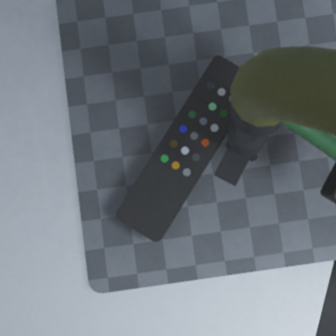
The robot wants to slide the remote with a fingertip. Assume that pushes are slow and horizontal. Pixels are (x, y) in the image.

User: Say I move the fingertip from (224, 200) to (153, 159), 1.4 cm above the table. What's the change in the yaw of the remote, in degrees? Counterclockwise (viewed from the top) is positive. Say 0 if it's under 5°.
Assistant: -33
